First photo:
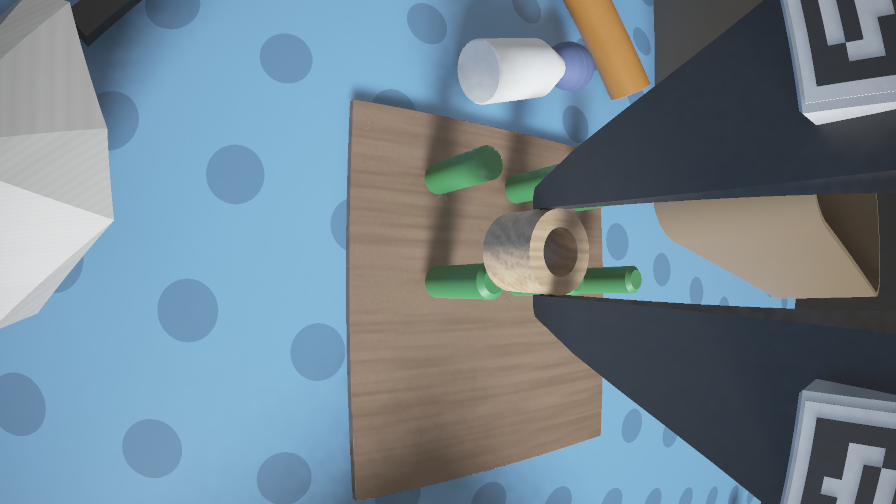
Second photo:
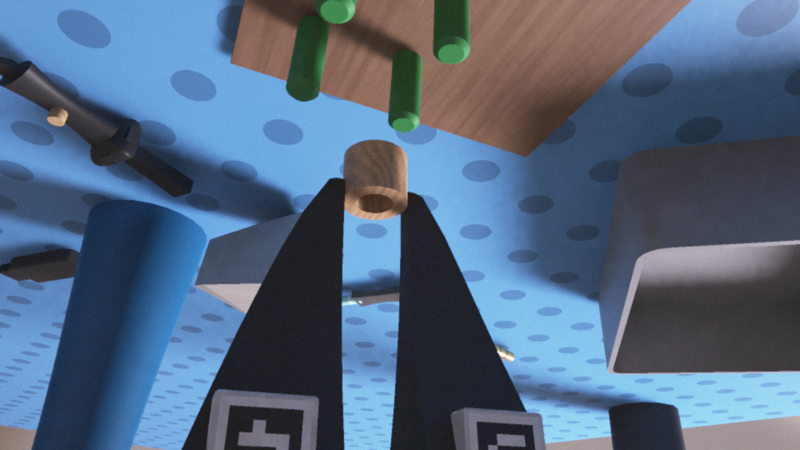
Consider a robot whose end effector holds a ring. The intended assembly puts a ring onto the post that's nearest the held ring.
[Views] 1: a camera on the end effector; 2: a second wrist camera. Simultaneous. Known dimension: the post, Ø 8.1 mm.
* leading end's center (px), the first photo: (512, 252)
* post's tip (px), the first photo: (494, 280)
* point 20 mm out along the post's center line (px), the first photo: (560, 279)
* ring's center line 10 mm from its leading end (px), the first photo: (548, 252)
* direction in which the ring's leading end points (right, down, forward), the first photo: [-0.56, 0.00, 0.83]
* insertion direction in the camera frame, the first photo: [-0.55, 0.06, 0.83]
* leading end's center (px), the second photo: (375, 157)
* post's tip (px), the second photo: (403, 125)
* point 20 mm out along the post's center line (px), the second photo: (399, 190)
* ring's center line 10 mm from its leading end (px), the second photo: (374, 192)
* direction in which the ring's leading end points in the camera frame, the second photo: [-0.01, -0.88, 0.48]
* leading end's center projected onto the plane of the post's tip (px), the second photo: (378, 126)
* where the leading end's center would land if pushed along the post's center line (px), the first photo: (482, 254)
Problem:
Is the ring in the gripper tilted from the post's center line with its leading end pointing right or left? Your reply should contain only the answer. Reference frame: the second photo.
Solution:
left
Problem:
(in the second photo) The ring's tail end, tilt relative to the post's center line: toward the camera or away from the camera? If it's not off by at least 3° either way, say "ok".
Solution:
ok
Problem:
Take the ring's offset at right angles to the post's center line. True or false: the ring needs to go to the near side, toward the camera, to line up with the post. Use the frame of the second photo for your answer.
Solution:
True
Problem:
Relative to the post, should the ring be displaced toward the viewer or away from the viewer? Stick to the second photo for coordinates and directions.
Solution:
Toward the viewer
